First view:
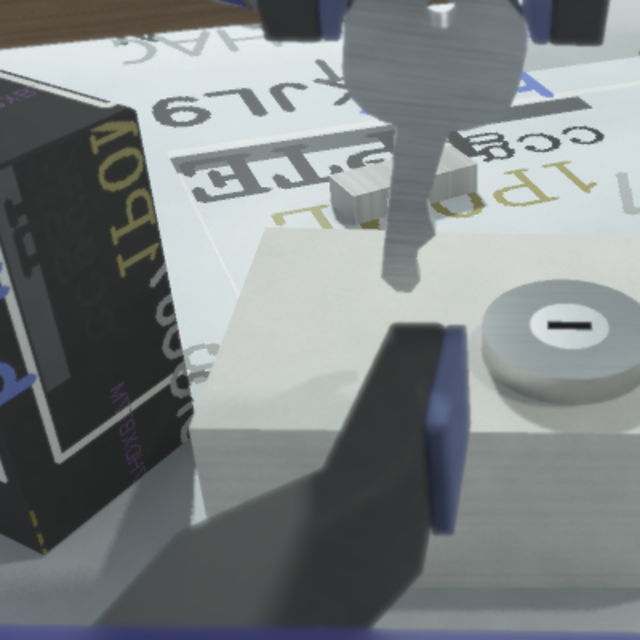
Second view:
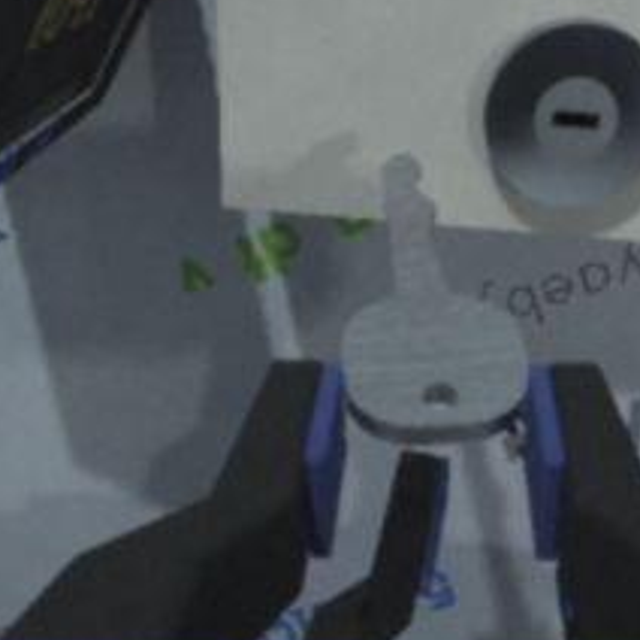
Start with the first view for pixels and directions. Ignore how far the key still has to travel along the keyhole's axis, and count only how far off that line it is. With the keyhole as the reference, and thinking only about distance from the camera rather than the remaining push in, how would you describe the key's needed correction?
Further from the camera
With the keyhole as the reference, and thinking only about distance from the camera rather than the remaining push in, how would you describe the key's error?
Closer to the camera than the target
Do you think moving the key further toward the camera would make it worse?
Yes
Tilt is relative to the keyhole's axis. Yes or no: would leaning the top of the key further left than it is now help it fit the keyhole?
yes
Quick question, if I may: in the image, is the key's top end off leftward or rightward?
It is off 8° rightward.
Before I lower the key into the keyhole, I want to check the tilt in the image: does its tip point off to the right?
No
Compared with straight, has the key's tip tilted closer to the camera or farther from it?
Farther from the camera.
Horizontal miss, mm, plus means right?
-26.8 mm
